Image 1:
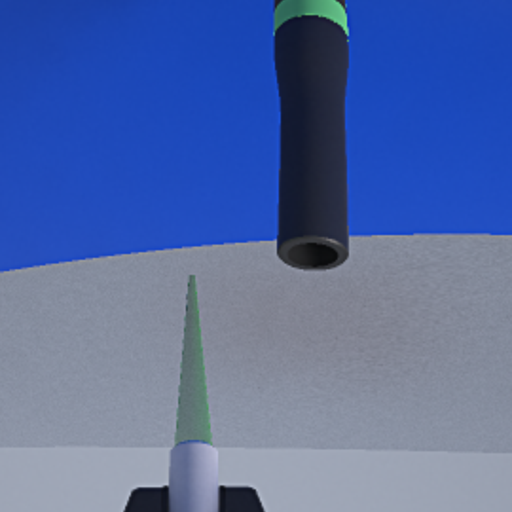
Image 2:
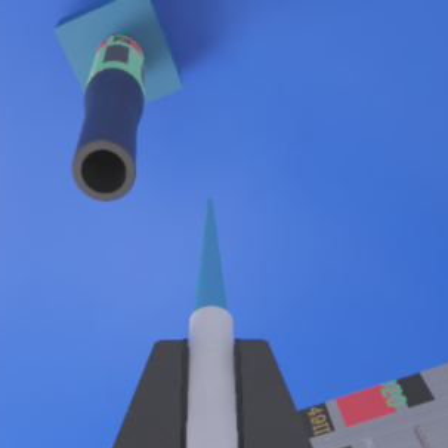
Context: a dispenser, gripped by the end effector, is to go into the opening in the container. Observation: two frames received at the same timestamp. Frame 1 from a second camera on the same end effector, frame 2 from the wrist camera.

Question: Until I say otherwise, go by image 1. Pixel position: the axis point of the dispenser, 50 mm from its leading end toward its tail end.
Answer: [193, 489]
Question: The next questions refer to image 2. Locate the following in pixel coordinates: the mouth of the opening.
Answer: [103, 172]
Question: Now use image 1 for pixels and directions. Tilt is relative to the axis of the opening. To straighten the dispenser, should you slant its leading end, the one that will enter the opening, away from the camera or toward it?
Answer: toward
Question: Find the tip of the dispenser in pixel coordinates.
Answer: [191, 276]
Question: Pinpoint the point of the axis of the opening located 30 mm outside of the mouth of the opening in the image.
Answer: [309, 375]
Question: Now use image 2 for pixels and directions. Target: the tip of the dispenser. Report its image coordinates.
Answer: [210, 201]
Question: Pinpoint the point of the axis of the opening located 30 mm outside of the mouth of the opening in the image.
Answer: [96, 219]
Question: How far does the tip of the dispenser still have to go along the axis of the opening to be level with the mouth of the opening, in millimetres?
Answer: 11 mm
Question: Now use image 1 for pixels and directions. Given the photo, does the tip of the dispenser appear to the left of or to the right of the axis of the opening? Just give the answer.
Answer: Left
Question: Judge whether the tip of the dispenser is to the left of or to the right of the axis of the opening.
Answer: Left
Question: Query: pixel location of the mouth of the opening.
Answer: [312, 255]
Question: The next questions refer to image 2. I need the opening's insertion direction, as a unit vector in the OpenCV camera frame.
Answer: [-0.08, -0.59, 0.80]
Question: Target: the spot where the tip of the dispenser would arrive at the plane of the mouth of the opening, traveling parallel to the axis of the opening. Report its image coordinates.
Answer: [206, 185]
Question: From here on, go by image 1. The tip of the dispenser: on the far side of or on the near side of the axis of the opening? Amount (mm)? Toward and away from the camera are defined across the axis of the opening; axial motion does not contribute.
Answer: Near side, 7 mm
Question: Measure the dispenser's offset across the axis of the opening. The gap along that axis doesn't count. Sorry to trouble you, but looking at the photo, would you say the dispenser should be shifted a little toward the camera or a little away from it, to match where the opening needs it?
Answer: away
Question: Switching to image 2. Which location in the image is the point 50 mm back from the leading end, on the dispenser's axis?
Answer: [211, 348]
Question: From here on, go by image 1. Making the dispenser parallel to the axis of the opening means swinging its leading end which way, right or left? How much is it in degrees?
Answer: Right, 5°
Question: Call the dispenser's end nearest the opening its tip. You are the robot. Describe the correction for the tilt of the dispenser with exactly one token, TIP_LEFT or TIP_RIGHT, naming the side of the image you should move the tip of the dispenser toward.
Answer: TIP_RIGHT
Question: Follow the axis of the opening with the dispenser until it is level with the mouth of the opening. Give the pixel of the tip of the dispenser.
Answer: [195, 234]
